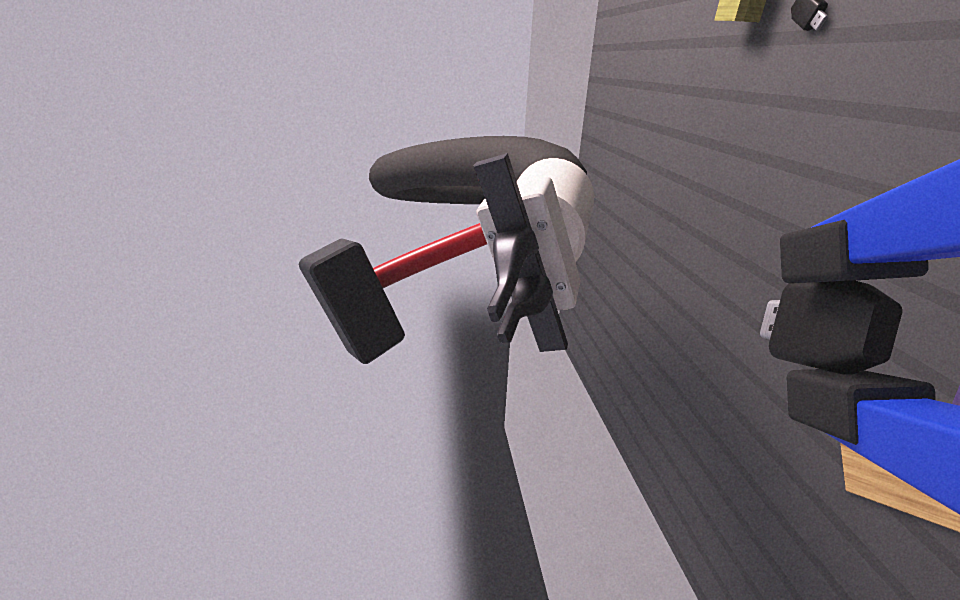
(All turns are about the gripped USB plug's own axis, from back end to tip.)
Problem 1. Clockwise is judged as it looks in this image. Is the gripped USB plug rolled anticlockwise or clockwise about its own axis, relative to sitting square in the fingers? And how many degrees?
clockwise, 16°
